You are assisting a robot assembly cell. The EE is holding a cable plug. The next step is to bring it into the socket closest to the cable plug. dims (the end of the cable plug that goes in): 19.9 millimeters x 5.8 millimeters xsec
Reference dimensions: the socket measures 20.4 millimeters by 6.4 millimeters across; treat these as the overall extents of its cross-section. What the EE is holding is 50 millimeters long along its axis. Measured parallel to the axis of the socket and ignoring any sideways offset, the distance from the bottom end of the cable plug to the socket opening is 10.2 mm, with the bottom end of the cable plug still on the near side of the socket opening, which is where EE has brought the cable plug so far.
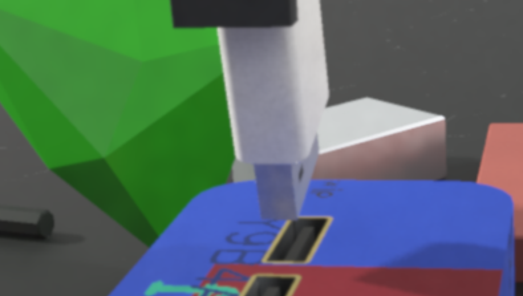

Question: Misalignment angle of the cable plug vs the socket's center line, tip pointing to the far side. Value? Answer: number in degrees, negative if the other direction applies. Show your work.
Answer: If it were straight, the cable plug would be seen about 72° from end-on
It's seen about 57° from end-on
Its rear end leans 72 - 57 = 15° to the near side, so its tip points to the far side
Answer: +15
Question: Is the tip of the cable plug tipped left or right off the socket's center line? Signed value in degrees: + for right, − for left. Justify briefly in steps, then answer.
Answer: Tip at (291, 185)
20 mm back along its center line: (278, 77)
If it were straight, that would be at (284, 65)
The difference has a component of 6.3 px left
At about 6.4 px/mm, that's 6.3 / 6.4 = 1.0 mm
Its rear end leans asin(1.0 / 20) = 3° that way, so its tip points right
Answer: +3
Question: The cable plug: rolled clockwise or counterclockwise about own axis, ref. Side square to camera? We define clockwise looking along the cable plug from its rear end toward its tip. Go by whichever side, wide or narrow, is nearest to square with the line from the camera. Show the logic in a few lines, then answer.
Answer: Across its tip, its midline runs from (273, 185) to (309, 185)
Square to the camera, that would run from (273, 187) to (309, 183)
So it's rolled about 15° clockwise
Answer: clockwise
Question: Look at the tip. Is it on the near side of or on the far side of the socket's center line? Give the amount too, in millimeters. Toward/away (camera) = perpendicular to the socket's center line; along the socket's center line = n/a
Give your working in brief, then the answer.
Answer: Tip at (291, 185), socket at (298, 239)
Gap along the axis ≈ 10.2 mm
Pushed straight in, it lands at (295, 244)
Its miss has a component of 5.2 px to the near side
Scale that way ≈ 2.13 px/mm
Offset = 5.2 / 2.13 = 2.4 mm
Answer: 2.4 mm to the near side
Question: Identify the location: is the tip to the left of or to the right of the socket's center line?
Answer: left
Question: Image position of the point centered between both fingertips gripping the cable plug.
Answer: (262, 3)
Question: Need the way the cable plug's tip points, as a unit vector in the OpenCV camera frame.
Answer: [0.08, 0.87, 0.49]
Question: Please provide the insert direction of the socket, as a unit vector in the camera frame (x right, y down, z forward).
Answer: [0.05, 0.97, 0.25]
